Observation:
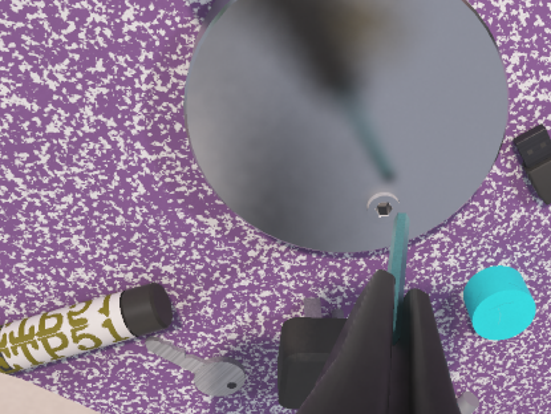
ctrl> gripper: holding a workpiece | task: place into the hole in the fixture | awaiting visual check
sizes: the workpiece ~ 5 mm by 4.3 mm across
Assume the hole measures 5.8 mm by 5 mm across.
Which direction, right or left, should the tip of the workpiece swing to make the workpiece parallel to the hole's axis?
Left

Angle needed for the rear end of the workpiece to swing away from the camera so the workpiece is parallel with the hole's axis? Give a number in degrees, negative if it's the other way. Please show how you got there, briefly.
Tip at (402, 218)
30 mm back along its center line: (397, 259)
If it were straight, that would be at (418, 275)
The difference has a component of 18.7 px towards the camera
At about 2.75 px/mm, that's 18.7 / 2.75 = 6.8 mm
Its rear end leans asin(6.8 / 30) = 13° that way, so its tip points away from the camera
Answer: +13
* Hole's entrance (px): (384, 209)
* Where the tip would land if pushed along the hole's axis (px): (396, 201)
